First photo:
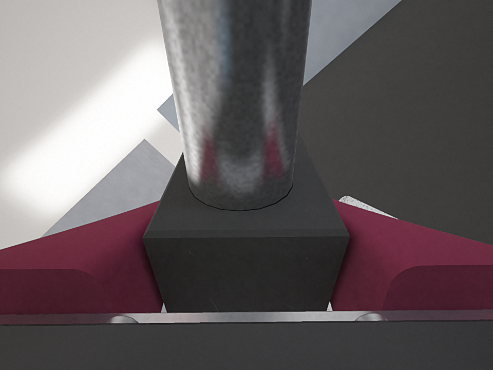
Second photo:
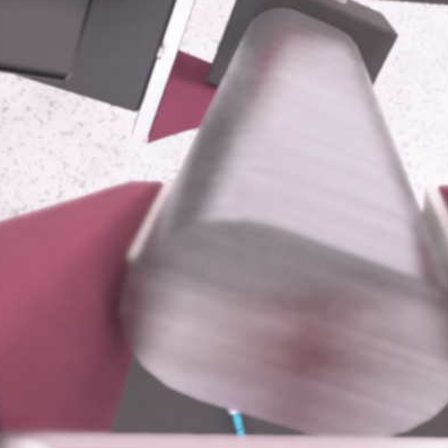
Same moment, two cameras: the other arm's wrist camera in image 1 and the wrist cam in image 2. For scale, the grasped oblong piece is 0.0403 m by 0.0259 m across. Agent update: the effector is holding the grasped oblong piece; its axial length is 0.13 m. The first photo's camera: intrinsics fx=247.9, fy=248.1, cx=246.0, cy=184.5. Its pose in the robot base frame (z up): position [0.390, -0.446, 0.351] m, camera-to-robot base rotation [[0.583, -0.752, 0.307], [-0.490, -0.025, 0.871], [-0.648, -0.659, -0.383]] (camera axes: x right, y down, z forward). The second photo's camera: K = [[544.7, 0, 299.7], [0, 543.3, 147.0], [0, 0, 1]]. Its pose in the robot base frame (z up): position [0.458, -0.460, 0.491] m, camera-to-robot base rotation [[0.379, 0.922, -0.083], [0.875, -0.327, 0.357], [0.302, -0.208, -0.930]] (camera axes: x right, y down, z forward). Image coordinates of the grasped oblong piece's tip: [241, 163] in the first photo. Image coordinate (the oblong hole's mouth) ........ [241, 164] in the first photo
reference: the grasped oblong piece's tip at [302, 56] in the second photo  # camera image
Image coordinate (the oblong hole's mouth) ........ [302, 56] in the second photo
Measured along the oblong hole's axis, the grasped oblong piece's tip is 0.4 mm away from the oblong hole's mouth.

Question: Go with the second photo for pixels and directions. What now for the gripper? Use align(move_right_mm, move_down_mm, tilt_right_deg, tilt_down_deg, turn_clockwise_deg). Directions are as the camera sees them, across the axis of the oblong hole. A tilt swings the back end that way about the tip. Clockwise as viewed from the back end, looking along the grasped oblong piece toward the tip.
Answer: align(0.1, 0.1, 1, 1, 0)
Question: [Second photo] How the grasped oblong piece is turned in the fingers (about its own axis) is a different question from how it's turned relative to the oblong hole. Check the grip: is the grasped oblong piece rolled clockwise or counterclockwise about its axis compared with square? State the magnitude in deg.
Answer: clockwise, 23°
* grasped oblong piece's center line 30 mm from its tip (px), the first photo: [237, 38]
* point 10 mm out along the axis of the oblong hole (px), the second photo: [302, 64]
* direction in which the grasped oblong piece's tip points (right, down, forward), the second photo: [0.01, -0.40, 0.92]
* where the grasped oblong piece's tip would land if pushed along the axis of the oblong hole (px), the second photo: [302, 55]
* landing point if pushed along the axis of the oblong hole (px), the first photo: [241, 165]
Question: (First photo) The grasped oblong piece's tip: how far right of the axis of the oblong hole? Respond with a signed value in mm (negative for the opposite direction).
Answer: -0.1
